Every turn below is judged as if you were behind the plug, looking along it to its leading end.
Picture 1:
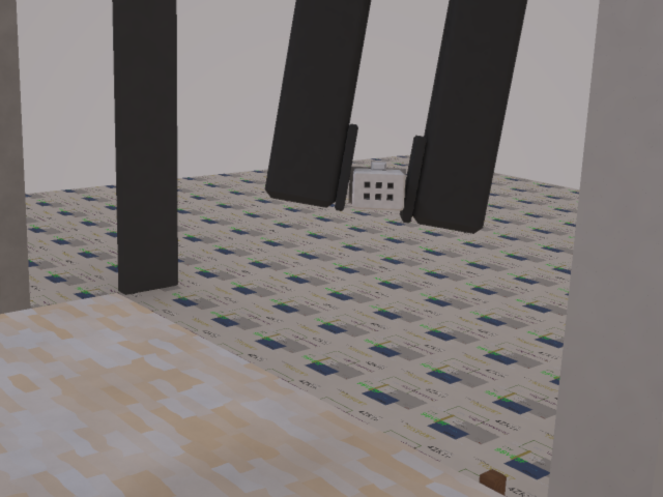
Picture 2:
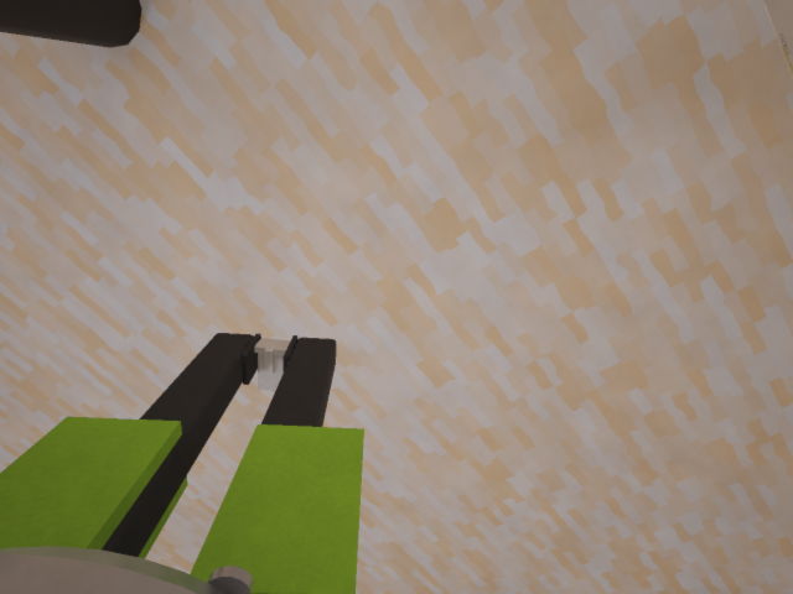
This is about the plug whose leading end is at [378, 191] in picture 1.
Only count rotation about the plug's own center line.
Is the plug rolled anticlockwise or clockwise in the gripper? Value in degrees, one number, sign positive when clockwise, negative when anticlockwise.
+8
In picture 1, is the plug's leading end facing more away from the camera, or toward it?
toward
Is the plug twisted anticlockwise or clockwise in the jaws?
clockwise
